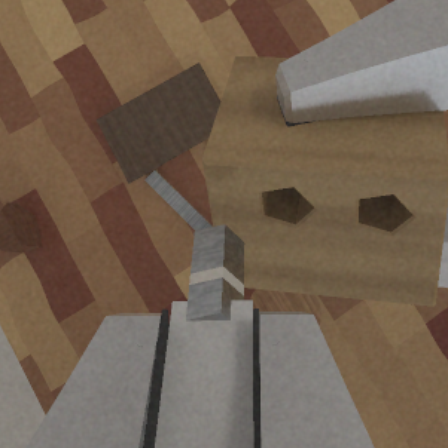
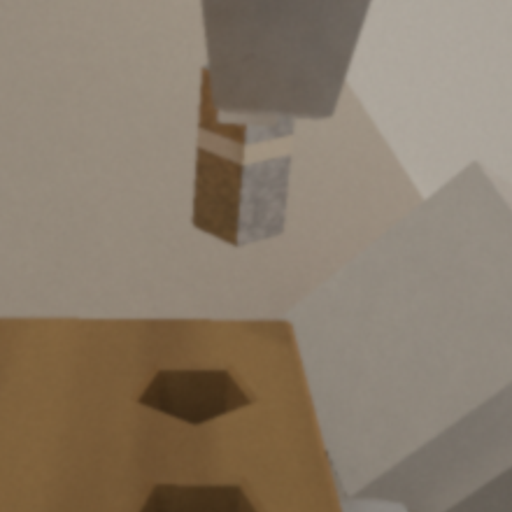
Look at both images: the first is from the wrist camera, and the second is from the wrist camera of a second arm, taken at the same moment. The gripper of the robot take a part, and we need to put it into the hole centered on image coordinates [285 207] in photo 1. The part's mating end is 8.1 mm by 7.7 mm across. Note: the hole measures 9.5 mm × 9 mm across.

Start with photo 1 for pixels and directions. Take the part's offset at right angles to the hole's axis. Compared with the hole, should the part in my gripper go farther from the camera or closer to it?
It should go farther from the camera.
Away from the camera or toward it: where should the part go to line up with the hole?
Away from it
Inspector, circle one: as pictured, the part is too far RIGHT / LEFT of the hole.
Left
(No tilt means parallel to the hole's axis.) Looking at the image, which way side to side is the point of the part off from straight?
Left
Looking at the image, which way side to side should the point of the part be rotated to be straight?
Right
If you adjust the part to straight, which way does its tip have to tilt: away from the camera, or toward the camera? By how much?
Toward the camera, 4.6 degrees
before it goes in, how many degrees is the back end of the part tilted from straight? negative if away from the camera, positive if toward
+4.6°
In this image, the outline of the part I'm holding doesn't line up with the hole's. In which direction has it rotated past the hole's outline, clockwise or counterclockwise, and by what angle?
Clockwise, 4.5°.
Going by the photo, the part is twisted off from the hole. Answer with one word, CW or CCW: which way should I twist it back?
CCW
